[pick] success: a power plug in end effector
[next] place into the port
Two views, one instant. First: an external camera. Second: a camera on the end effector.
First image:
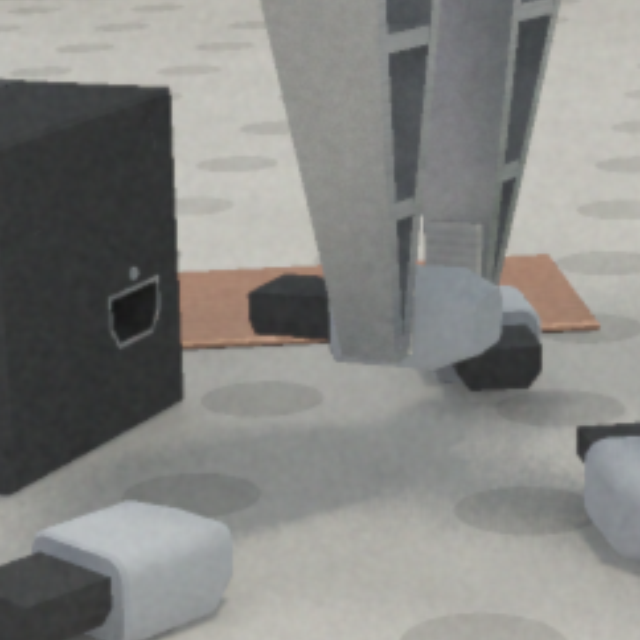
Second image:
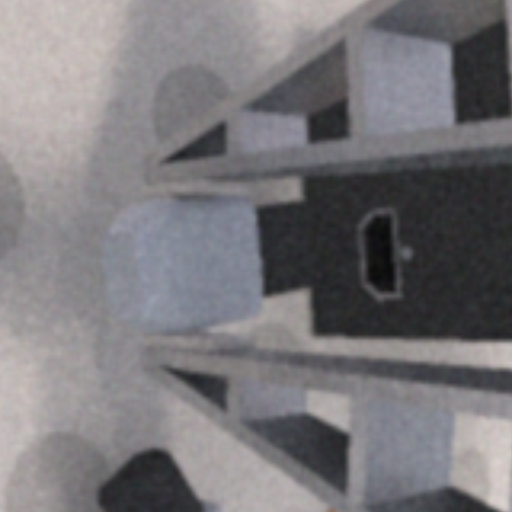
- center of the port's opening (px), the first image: [135, 313]
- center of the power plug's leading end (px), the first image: [265, 305]
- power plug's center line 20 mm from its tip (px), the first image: [388, 313]
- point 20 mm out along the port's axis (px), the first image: [244, 324]
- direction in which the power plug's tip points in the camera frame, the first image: [-0.88, -0.10, 0.46]
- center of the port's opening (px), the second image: [379, 254]
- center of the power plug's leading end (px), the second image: [296, 243]
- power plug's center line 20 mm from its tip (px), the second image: [204, 260]
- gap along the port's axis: 0.0257 m
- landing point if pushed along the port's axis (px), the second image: [396, 235]
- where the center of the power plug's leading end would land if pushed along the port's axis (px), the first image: [123, 291]
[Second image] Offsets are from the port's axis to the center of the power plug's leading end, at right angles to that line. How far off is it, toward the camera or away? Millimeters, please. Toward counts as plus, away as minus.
+4.5 mm
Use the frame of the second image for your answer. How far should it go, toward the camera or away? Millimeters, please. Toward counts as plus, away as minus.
-4.5 mm
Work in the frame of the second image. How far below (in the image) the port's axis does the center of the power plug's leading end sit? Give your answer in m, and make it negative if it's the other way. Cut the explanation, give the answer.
-0.0031
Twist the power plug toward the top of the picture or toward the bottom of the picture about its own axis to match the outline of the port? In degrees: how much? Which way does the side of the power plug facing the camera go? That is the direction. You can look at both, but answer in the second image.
2° up
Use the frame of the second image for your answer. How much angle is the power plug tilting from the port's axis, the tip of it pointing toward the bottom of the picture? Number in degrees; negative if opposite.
-4
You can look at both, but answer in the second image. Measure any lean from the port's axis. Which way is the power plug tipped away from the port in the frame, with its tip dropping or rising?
rising
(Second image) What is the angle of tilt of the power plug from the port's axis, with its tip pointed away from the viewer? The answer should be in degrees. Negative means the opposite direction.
0
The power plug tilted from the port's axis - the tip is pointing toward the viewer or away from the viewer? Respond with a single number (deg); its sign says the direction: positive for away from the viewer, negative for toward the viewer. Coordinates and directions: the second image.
0
